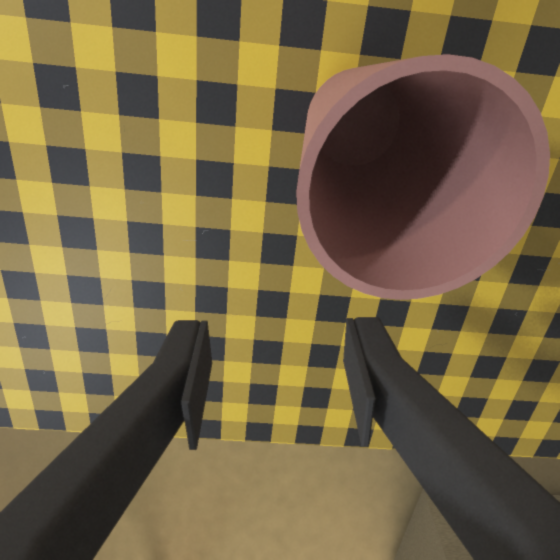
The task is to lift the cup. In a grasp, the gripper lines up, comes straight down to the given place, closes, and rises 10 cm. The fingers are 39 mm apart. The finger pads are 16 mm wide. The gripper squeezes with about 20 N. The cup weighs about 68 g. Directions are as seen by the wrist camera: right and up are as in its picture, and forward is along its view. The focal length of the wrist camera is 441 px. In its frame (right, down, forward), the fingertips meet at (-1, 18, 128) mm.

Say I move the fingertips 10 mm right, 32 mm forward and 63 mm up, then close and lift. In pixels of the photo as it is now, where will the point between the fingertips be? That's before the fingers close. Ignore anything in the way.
(306, 155)

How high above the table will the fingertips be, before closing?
69 mm

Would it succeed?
Yes.

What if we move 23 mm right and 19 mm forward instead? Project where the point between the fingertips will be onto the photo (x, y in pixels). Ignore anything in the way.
(346, 333)

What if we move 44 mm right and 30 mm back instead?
(476, 359)
